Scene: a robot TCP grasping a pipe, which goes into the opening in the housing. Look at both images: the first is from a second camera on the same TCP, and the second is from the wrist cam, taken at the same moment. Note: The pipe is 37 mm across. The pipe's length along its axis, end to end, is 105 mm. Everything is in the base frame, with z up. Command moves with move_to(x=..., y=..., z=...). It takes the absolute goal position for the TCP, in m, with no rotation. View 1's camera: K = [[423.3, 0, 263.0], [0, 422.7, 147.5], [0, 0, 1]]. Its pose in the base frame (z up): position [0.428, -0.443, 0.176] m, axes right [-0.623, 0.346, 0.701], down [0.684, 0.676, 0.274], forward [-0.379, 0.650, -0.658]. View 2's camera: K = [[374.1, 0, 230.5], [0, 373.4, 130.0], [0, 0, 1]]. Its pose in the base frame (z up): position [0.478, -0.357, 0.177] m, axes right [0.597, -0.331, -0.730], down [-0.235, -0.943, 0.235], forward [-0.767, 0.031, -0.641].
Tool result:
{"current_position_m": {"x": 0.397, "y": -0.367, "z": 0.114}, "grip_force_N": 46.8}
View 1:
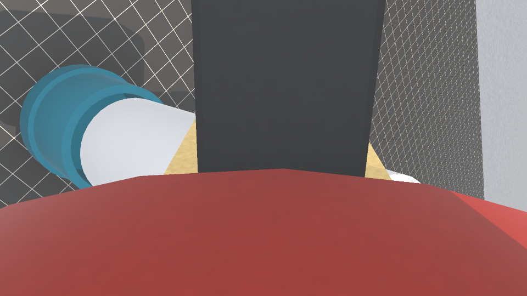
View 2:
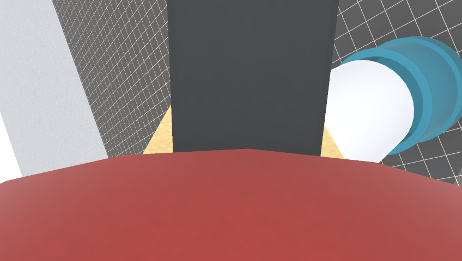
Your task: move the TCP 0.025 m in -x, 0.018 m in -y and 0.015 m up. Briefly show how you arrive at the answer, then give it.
Now at {"x": 0.397, "y": -0.367, "z": 0.114}
Move by {"x": -0.025, "y": -0.018, "z": 0.015}
x: 0.397 - 0.025 = 0.372
y: -0.367 - 0.018 = -0.385
z: 0.114 + 0.015 = 0.129
Answer: move_to(x=0.372, y=-0.385, z=0.129)
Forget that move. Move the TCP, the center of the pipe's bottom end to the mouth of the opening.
move_to(x=0.397, y=-0.367, z=0.105)
